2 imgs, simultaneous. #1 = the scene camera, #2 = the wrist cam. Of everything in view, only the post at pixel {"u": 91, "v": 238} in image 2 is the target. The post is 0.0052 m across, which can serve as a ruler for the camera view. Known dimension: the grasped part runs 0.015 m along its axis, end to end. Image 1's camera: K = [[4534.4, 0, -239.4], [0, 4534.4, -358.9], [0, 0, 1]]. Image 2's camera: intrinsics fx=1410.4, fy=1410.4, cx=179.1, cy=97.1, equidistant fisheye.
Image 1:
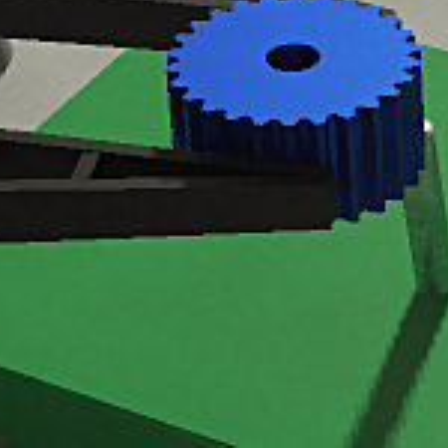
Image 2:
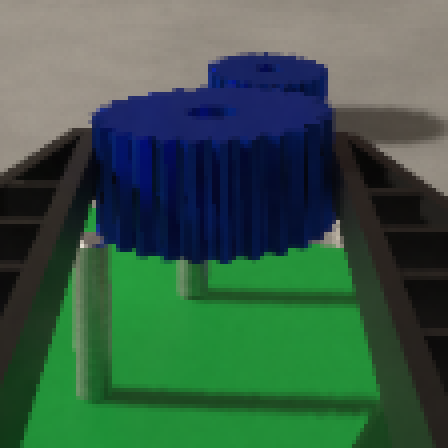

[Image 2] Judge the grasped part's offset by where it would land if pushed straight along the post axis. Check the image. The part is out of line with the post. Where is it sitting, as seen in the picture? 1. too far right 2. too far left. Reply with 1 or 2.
1

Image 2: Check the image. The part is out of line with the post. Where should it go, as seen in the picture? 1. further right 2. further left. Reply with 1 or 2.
2

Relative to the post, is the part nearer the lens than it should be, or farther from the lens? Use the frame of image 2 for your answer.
Nearer

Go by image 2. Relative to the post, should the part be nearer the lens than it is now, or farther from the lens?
Farther

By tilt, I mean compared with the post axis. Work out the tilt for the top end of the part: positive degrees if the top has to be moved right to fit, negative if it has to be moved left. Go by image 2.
+2.5°

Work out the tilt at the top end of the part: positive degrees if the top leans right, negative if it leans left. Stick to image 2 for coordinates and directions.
-2.5°

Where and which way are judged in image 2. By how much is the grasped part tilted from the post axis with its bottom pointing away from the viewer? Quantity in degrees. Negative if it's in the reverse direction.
-4.4
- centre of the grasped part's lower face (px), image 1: [299, 161]
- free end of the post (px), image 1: [412, 127]
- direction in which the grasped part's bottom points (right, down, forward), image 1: [0.11, 0.89, 0.43]
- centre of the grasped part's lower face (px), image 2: [215, 224]
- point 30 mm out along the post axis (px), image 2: [89, 23]
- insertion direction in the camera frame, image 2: [-0.01, 0.96, 0.29]
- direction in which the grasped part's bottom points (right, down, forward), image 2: [0.03, 0.98, 0.22]
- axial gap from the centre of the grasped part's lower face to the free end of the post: 6 mm
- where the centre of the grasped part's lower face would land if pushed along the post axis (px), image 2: [214, 269]
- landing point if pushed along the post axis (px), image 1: [306, 203]

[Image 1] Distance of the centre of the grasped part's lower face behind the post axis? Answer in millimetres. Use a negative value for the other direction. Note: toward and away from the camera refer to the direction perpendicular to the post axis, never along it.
-13

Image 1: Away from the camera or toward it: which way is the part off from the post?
toward
